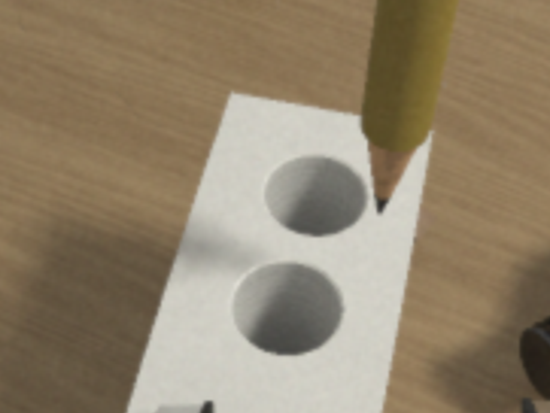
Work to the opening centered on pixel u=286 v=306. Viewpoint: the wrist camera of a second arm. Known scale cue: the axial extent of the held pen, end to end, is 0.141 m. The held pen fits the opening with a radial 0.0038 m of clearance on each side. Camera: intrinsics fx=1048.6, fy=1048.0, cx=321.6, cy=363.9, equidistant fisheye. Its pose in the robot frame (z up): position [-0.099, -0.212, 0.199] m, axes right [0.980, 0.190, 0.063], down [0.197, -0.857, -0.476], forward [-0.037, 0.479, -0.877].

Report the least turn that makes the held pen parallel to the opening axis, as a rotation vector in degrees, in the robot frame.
[0, 0, 0]

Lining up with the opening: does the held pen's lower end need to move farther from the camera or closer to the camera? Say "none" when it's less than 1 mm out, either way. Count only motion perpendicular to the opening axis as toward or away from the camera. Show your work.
Leading end at (379, 211), opening at (286, 306)
Gap along the axis ≈ 19.2 mm
Pushed straight in, it lands at (365, 288)
Its miss has a component of 27.7 px farther from the camera
Scale that way ≈ 5.67 px/mm
Offset = 27.7 / 5.67 = 4.9 mm
Final answer: Closer

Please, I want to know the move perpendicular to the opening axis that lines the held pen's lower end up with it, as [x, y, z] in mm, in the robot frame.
[-10.9, -5.8, 0.0]

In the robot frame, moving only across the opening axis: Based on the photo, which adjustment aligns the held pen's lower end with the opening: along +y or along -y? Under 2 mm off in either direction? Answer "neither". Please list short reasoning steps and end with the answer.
Move right ≈ -11.3 mm, along [1.00, 0.08, 0.00]
Move farther from the camera ≈ -4.9 mm, along [-0.08, 1.00, 0.00]
y: -11.3 × 0.08 + -4.9 × 1.0 = -5.8 mm
Final answer: -y
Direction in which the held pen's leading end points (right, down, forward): [-0.06, 0.48, 0.88]
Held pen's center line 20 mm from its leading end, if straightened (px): (397, 112)
